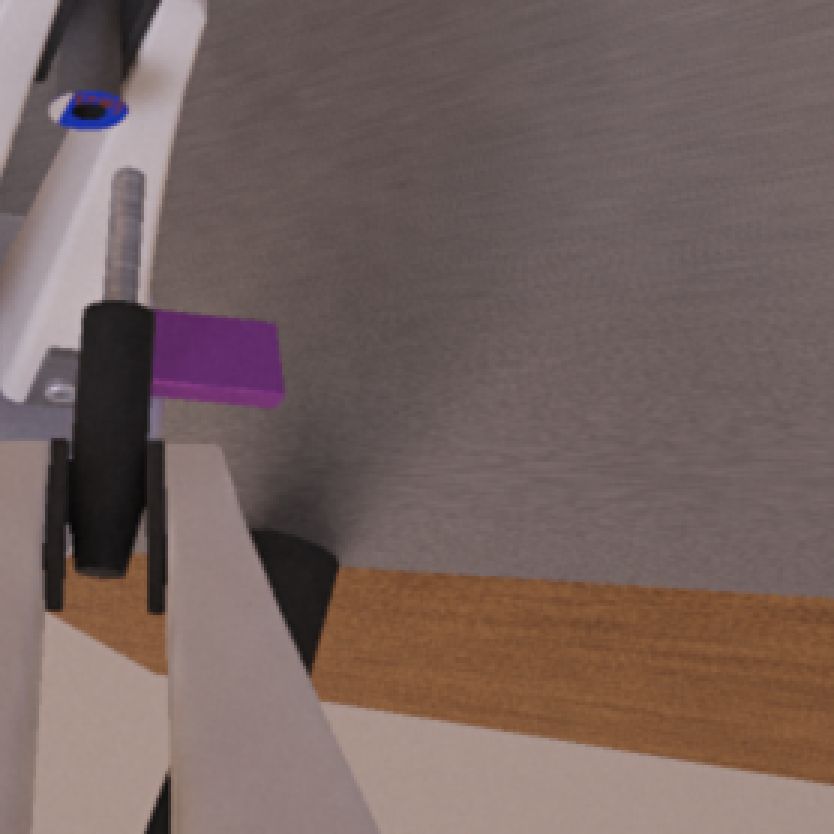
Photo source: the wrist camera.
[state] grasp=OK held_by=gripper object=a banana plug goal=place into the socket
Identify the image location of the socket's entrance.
[89, 111]
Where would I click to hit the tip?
[129, 172]
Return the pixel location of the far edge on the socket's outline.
[89, 120]
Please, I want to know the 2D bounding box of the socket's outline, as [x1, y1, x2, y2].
[71, 102, 107, 120]
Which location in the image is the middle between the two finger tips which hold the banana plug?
[107, 465]
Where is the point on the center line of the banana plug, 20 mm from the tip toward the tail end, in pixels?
[117, 330]
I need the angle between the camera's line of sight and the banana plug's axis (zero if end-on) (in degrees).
61
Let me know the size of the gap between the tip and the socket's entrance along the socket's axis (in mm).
6.6
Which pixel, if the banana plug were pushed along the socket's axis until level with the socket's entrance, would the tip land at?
[129, 122]
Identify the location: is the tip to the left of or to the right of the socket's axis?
right
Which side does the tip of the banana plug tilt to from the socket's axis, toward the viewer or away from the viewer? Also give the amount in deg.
2° away
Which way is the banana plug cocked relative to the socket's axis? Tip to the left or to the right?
right
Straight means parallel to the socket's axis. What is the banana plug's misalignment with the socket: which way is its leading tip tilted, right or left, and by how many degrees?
Right, 4 degrees
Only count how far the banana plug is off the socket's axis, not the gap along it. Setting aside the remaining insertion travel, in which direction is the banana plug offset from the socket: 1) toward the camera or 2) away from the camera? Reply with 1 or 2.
2
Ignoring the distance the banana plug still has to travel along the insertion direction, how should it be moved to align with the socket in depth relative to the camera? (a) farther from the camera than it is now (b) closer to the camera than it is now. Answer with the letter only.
b
